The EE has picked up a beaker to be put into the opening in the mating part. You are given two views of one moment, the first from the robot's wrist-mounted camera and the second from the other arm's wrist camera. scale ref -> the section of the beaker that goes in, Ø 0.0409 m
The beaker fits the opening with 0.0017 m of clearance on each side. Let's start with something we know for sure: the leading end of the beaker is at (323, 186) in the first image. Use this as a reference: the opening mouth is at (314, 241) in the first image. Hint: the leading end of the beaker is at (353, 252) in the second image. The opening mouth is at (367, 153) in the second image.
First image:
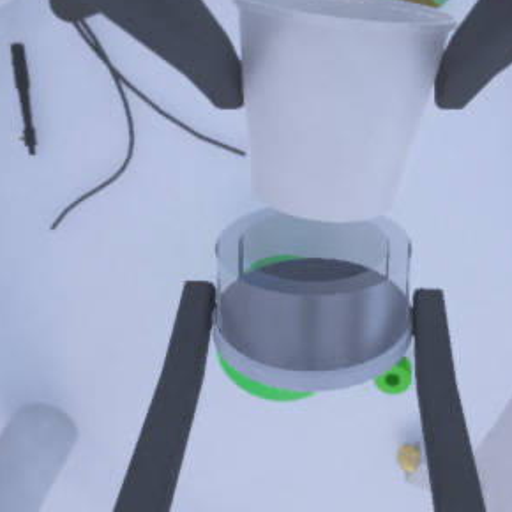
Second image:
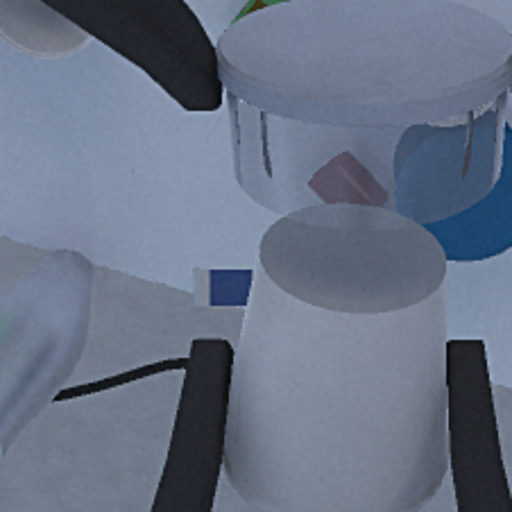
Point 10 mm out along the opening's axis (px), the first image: (314, 209)
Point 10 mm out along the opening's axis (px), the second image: (367, 193)
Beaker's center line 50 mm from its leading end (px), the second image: (335, 425)
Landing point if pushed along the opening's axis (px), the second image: (352, 171)
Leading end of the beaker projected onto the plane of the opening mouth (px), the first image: (322, 253)
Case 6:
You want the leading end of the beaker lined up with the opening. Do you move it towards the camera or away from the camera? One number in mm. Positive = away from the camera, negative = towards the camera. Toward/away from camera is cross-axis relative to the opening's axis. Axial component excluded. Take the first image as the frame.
7.5
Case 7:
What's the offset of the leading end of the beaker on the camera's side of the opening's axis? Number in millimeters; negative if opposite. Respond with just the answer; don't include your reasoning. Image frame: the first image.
7.5
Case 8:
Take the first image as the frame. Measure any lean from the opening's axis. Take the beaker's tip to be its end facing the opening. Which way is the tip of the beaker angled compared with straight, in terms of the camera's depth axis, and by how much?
Away from the camera, 2.2°
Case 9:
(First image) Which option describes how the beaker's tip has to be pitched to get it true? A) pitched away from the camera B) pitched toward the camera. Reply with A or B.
B
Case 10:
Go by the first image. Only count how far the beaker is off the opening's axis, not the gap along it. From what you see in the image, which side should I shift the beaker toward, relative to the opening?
The left
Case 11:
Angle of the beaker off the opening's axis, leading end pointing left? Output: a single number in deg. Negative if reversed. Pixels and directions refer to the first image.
5.4
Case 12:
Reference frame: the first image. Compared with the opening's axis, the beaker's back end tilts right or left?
Right
